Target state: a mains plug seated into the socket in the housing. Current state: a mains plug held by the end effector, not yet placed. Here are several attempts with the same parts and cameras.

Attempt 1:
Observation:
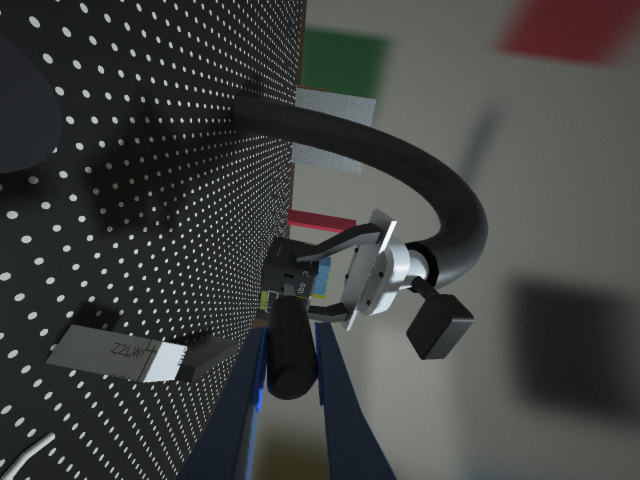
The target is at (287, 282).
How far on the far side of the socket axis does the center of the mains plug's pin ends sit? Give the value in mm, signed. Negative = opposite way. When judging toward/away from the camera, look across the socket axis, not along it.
-3.7

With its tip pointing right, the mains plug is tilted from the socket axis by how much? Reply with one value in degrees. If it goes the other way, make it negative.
-12

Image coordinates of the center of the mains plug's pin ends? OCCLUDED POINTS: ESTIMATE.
(284, 292)

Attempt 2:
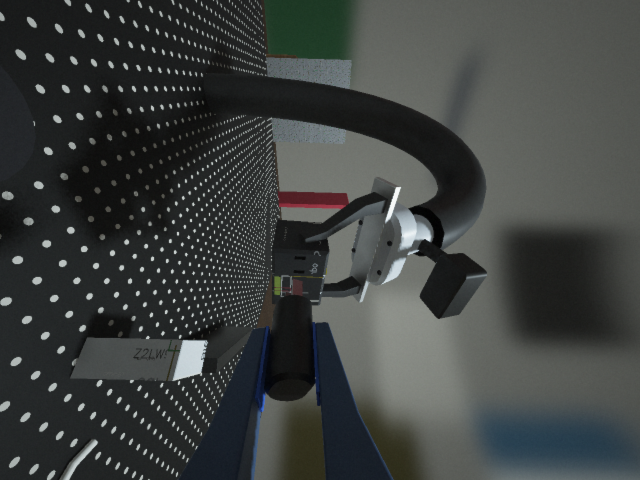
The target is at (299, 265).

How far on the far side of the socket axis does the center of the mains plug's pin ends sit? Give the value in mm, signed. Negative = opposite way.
+3.2

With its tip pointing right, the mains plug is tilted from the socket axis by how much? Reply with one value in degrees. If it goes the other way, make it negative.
0

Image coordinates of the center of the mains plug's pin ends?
(293, 287)

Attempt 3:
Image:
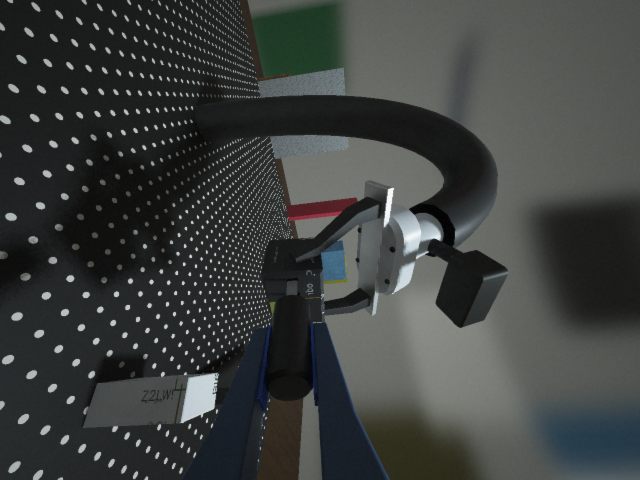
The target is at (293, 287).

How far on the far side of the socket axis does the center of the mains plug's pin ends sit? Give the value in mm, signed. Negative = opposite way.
-0.1

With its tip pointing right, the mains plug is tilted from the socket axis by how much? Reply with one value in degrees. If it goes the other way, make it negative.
0

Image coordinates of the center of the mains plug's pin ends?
(293, 288)

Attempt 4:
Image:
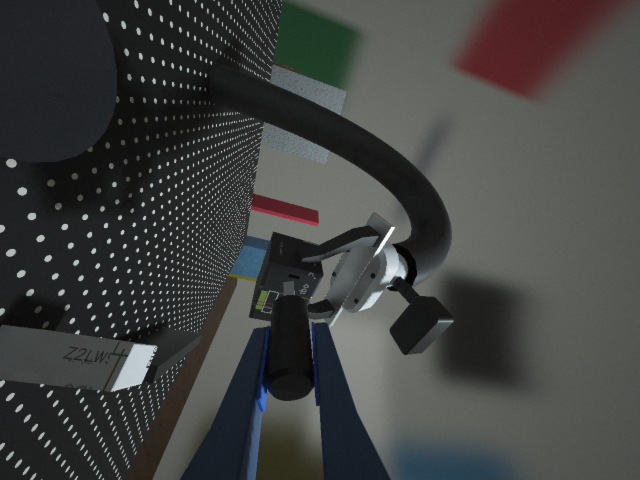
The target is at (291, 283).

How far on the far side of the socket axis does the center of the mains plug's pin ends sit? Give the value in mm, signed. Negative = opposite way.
-3.2

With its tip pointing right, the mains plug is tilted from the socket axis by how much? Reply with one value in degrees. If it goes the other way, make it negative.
-1

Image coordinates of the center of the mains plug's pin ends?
(289, 289)

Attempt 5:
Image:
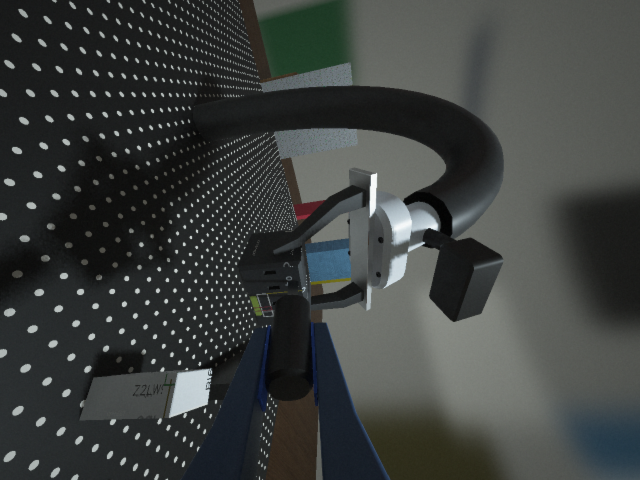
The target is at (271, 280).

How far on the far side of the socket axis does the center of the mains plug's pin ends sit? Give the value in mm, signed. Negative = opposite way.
+4.6

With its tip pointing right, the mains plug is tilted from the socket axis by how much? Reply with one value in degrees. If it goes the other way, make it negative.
-2

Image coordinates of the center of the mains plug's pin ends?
(293, 288)

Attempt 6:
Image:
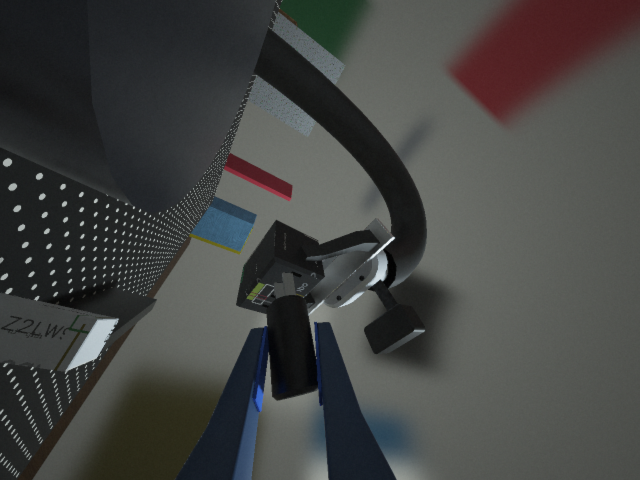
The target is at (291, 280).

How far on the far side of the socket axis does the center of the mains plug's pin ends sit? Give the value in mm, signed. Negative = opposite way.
-10.8

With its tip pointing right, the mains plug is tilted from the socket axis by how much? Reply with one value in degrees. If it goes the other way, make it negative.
-6

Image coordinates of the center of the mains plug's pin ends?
(282, 278)

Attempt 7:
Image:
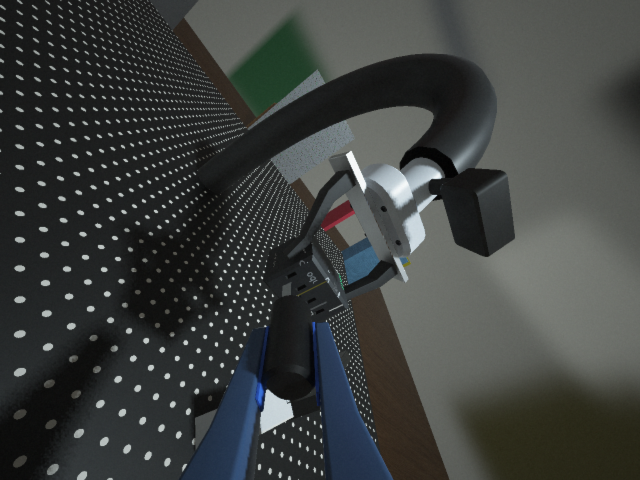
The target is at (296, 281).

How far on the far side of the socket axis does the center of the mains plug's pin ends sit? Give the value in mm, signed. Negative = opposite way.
+1.2

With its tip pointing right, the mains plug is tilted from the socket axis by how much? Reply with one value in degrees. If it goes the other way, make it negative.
0

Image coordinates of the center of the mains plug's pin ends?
(292, 290)

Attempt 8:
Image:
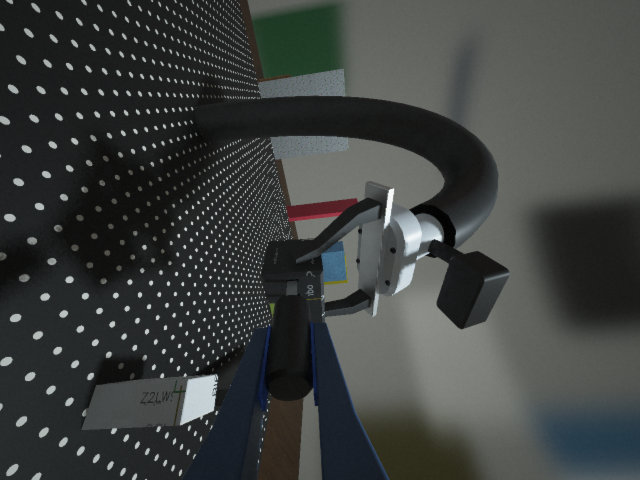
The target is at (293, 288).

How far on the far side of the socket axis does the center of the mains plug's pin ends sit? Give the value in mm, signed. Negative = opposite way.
0.0

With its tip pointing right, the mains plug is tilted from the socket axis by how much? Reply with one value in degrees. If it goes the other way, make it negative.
0

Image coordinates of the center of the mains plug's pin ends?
(293, 288)
